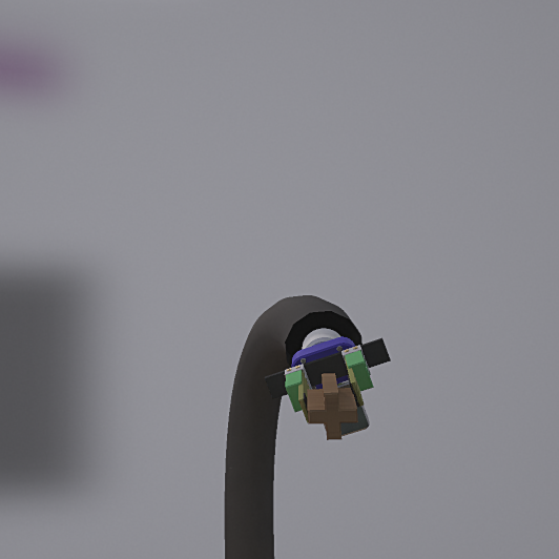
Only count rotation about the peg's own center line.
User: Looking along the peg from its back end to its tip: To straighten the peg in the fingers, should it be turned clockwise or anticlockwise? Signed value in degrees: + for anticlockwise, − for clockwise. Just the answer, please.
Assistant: -16
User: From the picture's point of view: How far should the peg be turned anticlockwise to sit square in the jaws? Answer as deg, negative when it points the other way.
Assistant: +16
